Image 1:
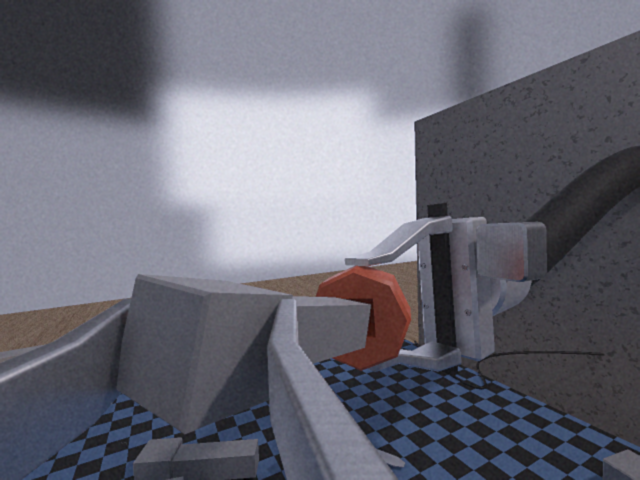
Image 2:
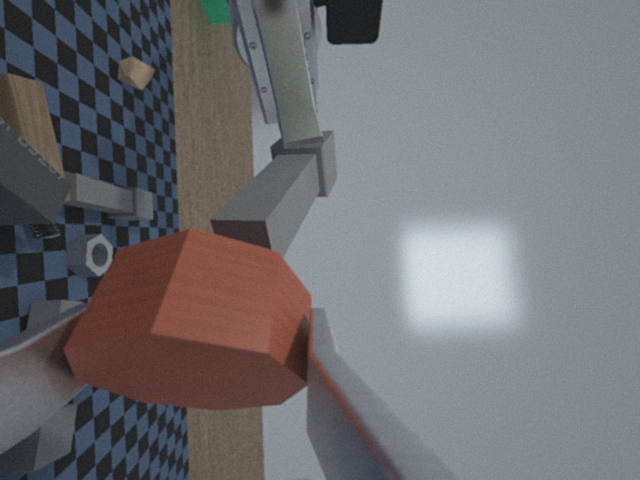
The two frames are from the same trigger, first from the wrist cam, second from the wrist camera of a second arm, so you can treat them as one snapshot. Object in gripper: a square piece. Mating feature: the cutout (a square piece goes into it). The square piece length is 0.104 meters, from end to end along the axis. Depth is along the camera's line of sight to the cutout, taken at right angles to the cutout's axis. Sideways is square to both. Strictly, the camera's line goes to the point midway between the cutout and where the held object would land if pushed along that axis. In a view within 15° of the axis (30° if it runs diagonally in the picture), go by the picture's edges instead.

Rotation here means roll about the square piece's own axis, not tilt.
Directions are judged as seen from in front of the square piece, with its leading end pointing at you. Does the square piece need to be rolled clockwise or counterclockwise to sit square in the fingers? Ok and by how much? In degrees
clockwise, 10°

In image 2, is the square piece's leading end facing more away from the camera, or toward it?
toward

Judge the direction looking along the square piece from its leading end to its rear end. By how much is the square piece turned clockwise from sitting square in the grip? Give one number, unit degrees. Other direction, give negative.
-10

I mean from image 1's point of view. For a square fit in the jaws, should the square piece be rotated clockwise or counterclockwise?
counterclockwise

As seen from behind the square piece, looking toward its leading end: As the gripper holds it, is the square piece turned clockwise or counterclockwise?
clockwise
